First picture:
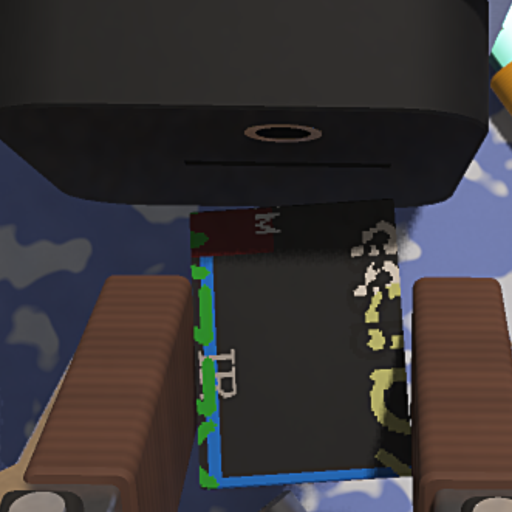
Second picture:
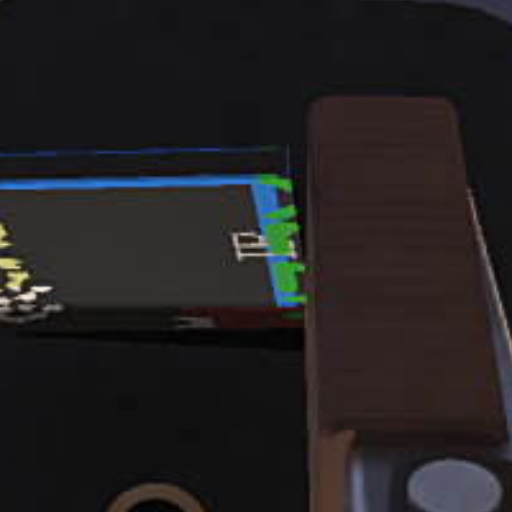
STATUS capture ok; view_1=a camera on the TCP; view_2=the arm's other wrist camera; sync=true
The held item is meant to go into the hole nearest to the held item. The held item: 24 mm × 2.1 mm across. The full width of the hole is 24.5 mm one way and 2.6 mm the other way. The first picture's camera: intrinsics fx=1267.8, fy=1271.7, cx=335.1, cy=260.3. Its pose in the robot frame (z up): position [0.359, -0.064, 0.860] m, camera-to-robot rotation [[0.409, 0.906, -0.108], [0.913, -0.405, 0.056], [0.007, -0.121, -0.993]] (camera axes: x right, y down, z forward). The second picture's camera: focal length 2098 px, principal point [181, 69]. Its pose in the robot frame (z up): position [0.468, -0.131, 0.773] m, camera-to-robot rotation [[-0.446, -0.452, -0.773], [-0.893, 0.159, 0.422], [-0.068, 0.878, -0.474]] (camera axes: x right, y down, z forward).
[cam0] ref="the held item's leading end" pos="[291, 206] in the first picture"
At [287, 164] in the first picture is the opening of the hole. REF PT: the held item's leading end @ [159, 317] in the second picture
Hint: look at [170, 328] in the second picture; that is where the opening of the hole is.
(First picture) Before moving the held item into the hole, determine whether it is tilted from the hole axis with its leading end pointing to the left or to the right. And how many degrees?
Left, 4°
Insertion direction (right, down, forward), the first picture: [0.01, -0.99, 0.12]
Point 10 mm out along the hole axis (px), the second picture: [166, 280]
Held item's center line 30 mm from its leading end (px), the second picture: [104, 177]
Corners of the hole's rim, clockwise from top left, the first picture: [183, 160], [391, 163], [390, 168], [186, 165]
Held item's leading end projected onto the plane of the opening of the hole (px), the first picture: [292, 162]

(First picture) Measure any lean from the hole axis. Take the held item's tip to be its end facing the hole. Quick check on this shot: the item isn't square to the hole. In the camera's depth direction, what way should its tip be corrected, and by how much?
Toward the camera, 5°

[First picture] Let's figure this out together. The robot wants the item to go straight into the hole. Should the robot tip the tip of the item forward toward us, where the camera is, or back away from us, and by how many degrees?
Forward toward us, 5 degrees.

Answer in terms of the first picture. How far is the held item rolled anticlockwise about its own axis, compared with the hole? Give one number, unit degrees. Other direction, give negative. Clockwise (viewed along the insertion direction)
3

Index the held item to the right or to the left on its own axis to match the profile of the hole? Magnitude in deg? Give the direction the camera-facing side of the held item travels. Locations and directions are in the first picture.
Right, 3°

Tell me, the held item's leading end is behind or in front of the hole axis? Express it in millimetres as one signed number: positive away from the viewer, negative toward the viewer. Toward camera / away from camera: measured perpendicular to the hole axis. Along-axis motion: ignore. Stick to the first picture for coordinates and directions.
-1.2

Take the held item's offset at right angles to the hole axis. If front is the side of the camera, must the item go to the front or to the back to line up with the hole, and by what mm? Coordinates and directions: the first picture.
To the back, 1.2 mm.
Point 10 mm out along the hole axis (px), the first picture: [286, 247]
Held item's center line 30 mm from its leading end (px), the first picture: [306, 465]
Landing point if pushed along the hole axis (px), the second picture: [161, 342]
